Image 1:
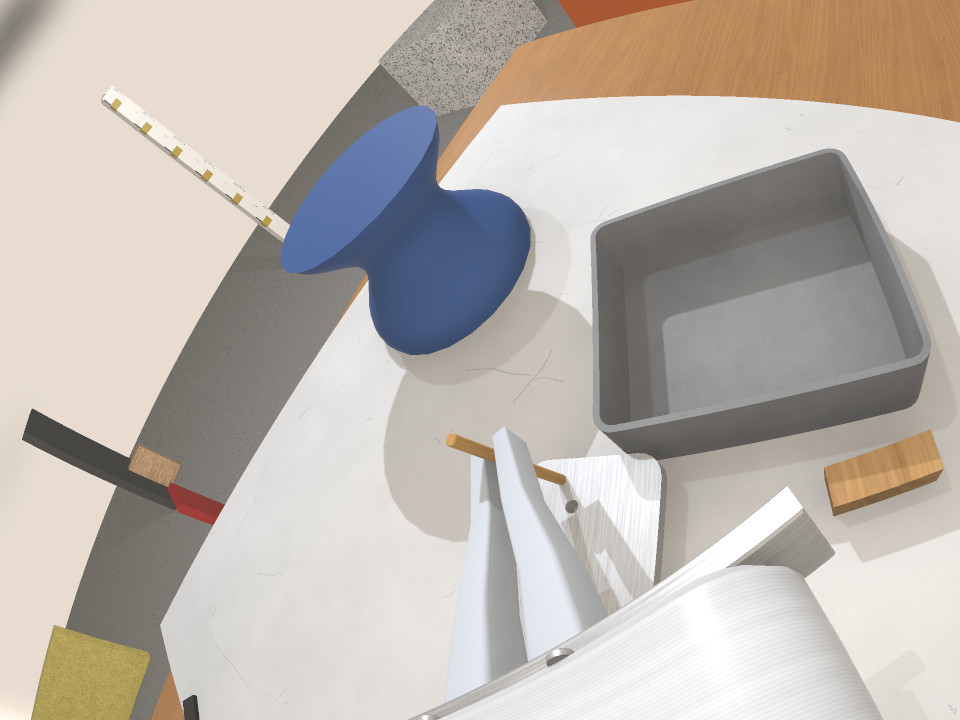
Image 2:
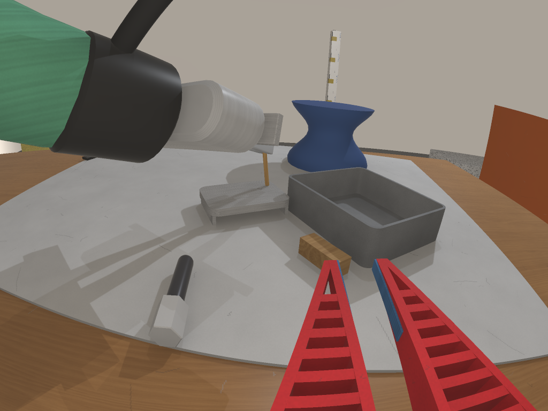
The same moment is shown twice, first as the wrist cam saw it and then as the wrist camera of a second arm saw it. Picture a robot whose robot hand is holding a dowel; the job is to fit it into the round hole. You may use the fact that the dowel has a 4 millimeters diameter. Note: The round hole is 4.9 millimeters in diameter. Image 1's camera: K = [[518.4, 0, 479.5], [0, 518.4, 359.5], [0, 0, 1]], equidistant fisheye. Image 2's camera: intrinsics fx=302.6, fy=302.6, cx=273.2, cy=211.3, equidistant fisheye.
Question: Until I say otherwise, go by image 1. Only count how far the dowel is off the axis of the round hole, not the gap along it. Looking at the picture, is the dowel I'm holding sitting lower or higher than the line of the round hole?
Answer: higher
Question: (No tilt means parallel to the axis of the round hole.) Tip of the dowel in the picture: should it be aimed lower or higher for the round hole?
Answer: lower
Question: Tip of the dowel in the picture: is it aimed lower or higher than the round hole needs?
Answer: higher
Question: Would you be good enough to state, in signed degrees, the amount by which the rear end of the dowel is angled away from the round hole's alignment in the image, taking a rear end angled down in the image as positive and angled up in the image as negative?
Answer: +7°
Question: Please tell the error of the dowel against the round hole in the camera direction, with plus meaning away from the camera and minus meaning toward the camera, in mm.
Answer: +9 mm
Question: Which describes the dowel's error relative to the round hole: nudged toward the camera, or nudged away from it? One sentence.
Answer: It's nudged away from the camera.
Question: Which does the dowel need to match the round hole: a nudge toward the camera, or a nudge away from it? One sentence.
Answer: It needs a nudge toward the camera.
